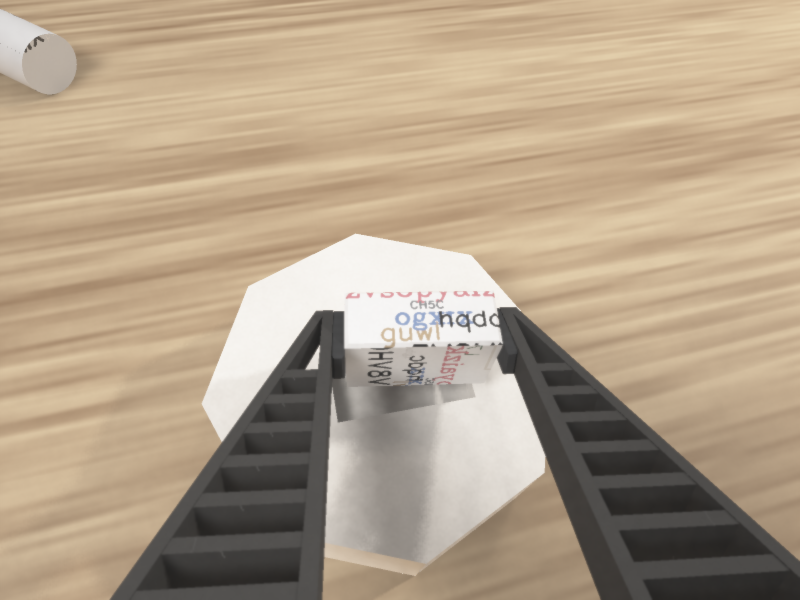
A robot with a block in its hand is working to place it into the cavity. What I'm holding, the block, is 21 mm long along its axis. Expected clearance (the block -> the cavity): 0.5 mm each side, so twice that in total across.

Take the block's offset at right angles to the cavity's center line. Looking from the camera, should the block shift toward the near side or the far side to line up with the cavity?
Near side
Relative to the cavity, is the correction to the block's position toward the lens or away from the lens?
Toward the lens
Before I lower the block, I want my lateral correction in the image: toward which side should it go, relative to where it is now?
The left.
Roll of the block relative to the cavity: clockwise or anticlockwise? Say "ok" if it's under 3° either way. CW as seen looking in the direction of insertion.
Clockwise
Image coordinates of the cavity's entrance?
(401, 382)
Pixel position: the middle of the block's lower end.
(414, 360)
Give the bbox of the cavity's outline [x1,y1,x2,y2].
[329, 345, 475, 422]
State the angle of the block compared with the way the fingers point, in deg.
62
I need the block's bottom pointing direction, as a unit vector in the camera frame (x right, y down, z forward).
[-0.06, 0.52, 0.85]
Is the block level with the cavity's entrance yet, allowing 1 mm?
No
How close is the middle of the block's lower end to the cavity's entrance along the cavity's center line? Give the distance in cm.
0.25 cm
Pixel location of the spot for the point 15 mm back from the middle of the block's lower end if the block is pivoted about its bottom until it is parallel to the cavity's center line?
(420, 330)
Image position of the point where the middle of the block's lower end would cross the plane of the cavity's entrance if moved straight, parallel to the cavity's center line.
(413, 365)
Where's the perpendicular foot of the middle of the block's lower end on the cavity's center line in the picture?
(402, 377)
